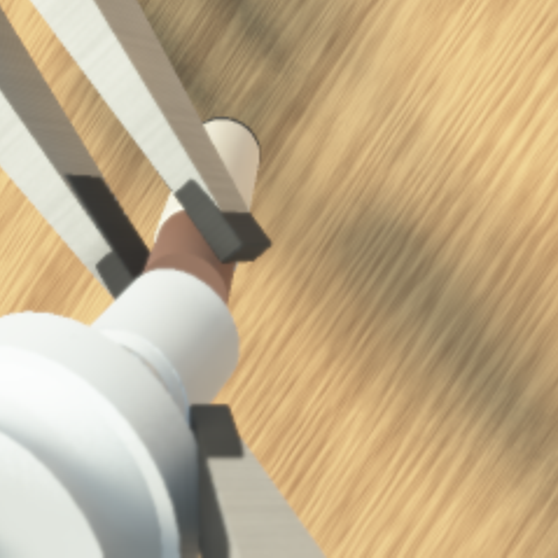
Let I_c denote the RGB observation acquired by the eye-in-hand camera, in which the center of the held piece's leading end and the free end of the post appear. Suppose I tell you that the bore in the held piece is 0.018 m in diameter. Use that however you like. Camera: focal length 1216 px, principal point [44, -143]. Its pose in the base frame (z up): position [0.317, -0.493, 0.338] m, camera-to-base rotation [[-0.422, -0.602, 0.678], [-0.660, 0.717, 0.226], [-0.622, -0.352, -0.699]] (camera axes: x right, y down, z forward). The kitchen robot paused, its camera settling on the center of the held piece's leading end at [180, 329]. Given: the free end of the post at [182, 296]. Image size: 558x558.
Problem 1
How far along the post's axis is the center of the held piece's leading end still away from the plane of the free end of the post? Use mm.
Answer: 15.9 mm
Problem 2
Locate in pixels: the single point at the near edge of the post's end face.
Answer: [194, 255]
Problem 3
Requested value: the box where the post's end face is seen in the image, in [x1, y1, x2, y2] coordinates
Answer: [139, 253, 227, 339]
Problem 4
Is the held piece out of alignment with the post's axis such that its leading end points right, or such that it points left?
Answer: Right
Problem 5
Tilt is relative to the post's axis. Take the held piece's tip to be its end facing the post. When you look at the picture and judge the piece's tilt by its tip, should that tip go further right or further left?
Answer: The tip should go further left.
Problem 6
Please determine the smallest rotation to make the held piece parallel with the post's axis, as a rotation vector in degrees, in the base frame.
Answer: [12, -10, 10]
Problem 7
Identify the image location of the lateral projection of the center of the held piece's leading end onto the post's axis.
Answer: [172, 334]
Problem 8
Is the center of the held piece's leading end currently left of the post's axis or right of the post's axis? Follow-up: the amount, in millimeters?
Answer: Right, 1.3 mm
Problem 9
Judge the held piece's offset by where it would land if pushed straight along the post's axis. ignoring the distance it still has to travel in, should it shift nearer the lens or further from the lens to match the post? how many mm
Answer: further from the lens, 1.5 mm
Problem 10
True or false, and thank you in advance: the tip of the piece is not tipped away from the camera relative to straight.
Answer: True
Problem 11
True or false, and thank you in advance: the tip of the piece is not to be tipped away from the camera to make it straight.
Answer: False
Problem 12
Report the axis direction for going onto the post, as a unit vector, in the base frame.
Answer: [0.61, 0.00, -0.79]
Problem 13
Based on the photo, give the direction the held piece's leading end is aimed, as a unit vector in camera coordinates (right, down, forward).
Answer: [0.52, -0.16, 0.84]
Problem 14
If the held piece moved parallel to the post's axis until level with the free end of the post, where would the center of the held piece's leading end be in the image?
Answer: [191, 291]
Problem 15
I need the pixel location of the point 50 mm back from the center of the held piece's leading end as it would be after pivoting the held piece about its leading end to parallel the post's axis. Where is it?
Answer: [135, 492]
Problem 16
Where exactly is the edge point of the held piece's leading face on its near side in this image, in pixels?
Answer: [193, 275]
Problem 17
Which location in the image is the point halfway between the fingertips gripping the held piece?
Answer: [40, 456]
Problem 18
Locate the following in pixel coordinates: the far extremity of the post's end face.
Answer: [171, 336]
